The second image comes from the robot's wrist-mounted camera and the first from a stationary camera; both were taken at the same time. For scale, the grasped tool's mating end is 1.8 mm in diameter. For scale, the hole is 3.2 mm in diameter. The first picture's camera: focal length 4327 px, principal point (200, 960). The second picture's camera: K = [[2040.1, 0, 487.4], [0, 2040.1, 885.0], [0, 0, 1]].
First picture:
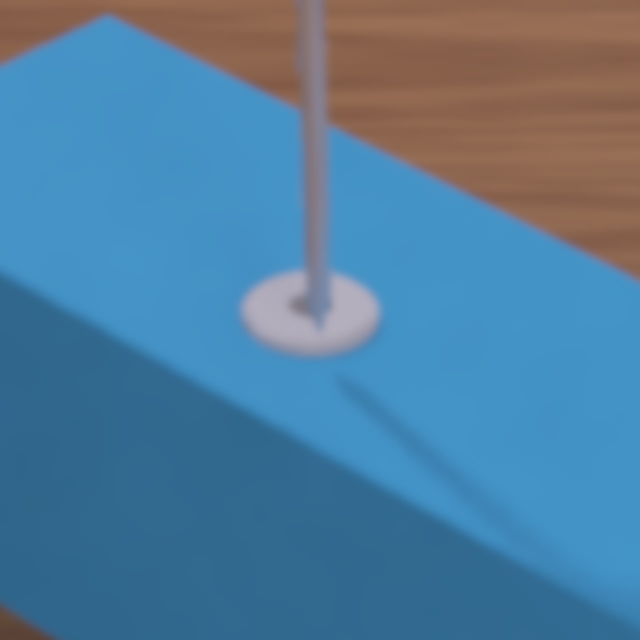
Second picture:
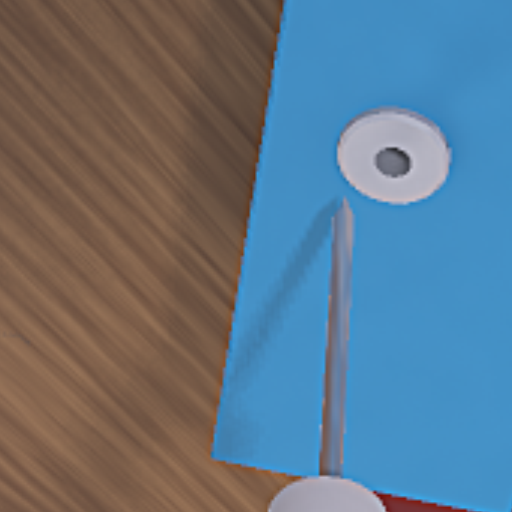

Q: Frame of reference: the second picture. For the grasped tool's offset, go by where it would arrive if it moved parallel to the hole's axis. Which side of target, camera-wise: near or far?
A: Far.

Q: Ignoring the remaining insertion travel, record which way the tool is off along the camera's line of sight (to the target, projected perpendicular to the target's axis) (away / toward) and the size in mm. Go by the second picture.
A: Away, 4 mm

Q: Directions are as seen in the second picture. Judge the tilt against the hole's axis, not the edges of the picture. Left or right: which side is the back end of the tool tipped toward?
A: Right

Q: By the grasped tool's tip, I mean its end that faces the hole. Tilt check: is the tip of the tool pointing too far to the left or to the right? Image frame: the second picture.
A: left

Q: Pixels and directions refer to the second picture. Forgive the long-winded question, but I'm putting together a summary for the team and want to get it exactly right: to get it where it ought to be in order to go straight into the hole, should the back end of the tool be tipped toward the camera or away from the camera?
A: Away

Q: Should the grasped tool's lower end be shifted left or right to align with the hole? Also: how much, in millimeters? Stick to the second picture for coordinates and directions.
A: 4 mm right
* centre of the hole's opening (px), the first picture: (310, 305)
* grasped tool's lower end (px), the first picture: (319, 333)
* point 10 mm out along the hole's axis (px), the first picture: (313, 181)
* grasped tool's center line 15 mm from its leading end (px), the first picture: (314, 131)
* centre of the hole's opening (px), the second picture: (392, 162)
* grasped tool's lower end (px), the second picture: (345, 199)
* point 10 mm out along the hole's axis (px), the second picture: (382, 246)
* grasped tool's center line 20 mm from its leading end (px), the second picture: (336, 353)
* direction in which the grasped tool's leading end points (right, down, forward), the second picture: [-0.01, -0.82, 0.57]
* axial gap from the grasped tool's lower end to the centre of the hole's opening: 1 mm
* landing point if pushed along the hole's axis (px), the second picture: (346, 190)
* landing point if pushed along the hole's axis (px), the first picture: (319, 346)
